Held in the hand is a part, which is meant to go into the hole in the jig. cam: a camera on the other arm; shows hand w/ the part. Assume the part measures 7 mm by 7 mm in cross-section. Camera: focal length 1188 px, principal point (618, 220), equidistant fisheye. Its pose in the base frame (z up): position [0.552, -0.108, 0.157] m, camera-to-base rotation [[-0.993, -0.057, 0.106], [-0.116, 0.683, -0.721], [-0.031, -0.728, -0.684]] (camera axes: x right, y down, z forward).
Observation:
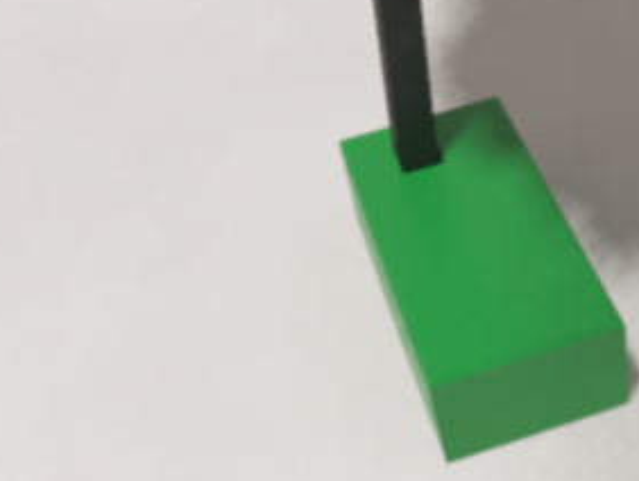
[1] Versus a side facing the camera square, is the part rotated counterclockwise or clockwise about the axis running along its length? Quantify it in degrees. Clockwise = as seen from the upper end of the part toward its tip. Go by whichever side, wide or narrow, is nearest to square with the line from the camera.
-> counterclockwise, 10°
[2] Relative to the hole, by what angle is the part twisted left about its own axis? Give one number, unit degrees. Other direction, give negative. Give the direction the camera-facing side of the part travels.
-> 0
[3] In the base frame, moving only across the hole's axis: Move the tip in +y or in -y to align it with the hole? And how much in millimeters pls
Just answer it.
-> -y, 0.4 mm
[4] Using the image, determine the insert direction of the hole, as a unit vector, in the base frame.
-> [0.00, 0.00, -1.00]
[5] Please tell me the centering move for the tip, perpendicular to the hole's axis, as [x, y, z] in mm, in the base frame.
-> [-0.6, -0.4, 0.0]
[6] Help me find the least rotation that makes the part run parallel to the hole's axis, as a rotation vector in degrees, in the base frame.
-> [-1, 2, 0]
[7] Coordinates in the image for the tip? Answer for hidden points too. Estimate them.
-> (415, 155)
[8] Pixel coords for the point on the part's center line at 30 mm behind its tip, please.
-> (398, 15)
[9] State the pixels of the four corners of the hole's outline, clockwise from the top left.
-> (395, 149), (433, 138), (443, 161), (405, 172)
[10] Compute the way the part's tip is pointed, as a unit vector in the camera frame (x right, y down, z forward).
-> [-0.01, 0.74, 0.67]
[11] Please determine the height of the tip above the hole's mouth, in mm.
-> 0.3 mm
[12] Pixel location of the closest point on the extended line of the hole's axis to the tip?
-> (419, 154)
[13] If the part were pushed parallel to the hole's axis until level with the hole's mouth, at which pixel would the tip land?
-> (415, 156)
